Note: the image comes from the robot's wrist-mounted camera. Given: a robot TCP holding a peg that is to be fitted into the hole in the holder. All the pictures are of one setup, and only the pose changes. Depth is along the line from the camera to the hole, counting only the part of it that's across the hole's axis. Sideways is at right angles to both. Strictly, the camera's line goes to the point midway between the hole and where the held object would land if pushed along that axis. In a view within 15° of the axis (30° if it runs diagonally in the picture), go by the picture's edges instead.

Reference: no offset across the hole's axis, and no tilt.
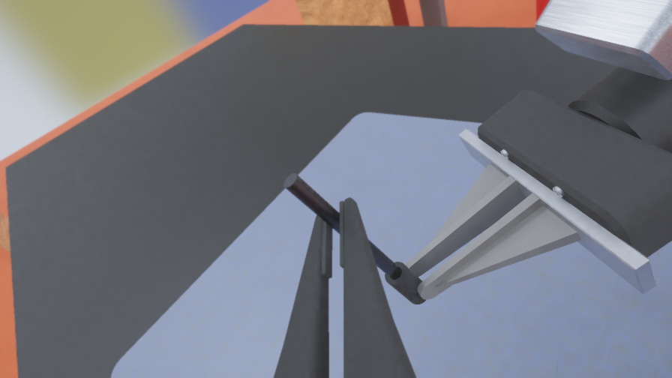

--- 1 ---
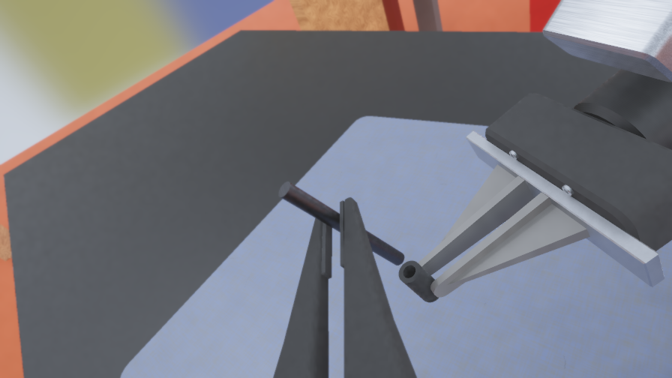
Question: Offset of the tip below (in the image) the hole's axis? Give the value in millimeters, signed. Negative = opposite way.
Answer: -1.0
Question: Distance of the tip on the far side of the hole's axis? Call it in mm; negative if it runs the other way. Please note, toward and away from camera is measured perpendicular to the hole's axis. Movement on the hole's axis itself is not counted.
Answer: -0.7
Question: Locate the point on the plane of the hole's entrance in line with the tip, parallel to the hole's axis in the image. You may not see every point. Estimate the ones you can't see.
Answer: (411, 270)
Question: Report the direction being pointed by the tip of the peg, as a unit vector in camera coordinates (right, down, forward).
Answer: [0.69, 0.46, 0.56]
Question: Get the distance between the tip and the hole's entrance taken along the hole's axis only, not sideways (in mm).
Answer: 12.3 mm

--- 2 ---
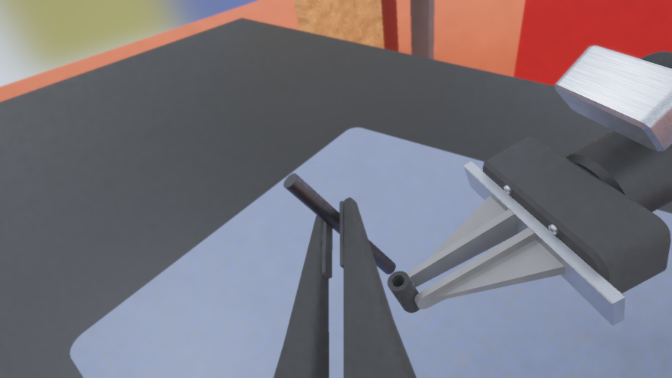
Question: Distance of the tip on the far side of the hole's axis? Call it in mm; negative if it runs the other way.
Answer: -7.6
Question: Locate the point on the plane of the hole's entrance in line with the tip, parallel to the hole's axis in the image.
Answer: (405, 291)
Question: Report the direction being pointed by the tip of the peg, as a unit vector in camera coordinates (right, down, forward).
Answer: [0.60, 0.57, 0.56]
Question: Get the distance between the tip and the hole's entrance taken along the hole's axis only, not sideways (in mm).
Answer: 21.5 mm

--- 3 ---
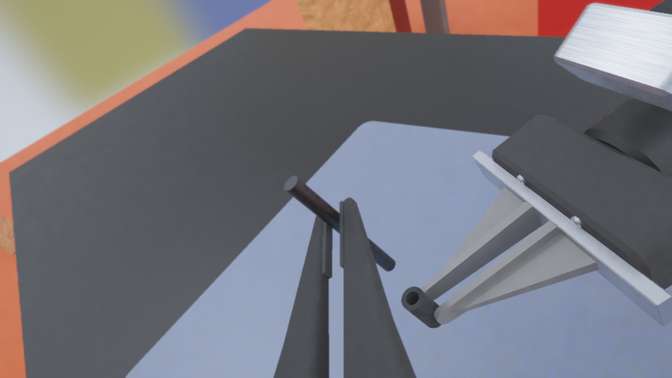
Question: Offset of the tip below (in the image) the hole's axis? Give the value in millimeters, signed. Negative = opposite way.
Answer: -4.7
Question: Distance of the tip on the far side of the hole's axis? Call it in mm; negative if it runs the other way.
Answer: 8.4
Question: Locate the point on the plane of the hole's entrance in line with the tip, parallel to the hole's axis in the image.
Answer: (407, 281)
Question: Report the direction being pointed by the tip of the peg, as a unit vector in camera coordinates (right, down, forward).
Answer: [0.60, 0.54, 0.59]
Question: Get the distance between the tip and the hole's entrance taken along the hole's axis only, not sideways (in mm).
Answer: 17.2 mm

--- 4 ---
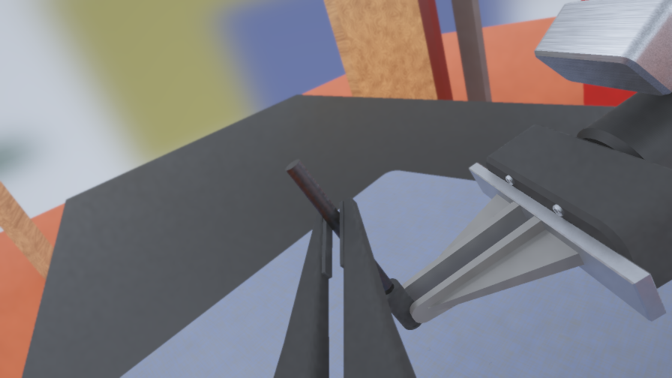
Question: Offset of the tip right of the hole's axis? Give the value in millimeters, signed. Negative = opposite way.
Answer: 0.2
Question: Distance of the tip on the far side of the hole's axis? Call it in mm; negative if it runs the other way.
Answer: -3.3
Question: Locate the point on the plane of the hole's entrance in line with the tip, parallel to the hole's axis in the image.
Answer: (391, 292)
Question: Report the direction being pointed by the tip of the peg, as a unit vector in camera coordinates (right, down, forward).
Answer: [0.55, 0.74, 0.38]
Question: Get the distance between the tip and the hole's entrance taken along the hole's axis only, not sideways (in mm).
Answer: 4.7 mm
